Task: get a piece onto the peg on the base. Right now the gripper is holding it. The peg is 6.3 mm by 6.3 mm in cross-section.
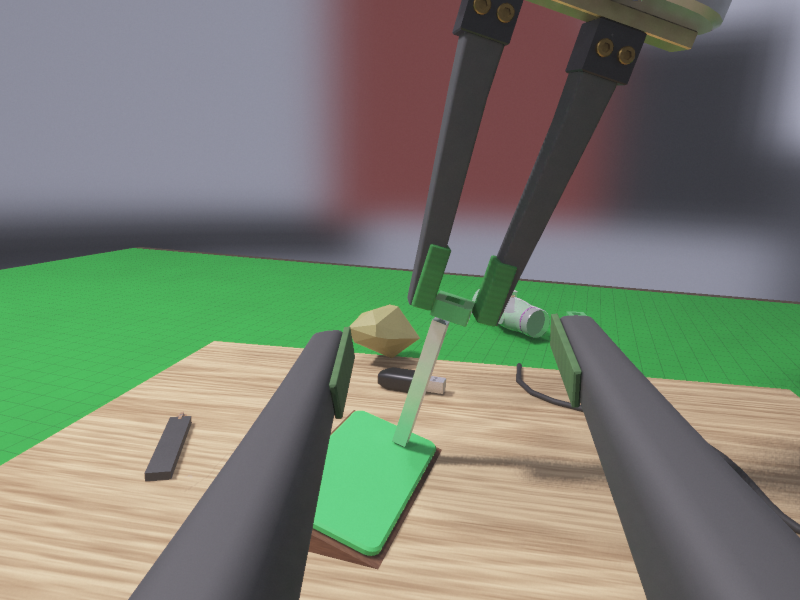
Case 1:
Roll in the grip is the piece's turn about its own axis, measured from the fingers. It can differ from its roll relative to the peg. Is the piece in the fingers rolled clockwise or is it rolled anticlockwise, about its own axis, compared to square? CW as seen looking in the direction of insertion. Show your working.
Across its leading end, its midline runs from [432, 310] to [468, 322]
Square in the fingers, that would run from [432, 312] to [468, 320]
So it's rolled about 19° clockwise
Final answer: clockwise

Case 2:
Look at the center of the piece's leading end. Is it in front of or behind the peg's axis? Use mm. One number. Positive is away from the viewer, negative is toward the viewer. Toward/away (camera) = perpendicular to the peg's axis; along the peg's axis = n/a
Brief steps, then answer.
Leading end at [450, 316], peg at [442, 318]
Gap along the axis ≈ 3.8 mm
Pushed straight on, it lands at [447, 324]
Its miss has a component of 4.6 px toward the viewer
Scale that way ≈ 0.78 px/mm
Offset = 4.6 / 0.78 = 5.9 mm
Final answer: -5.9

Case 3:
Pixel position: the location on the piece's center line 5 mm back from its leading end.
[454, 304]

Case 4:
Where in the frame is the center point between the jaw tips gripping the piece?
[451, 311]

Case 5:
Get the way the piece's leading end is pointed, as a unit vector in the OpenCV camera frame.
[-0.26, 0.92, 0.29]

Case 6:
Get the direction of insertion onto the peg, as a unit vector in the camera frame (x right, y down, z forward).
[-0.28, 0.91, 0.31]

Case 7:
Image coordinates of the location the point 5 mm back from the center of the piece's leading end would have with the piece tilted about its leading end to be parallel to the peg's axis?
[454, 304]
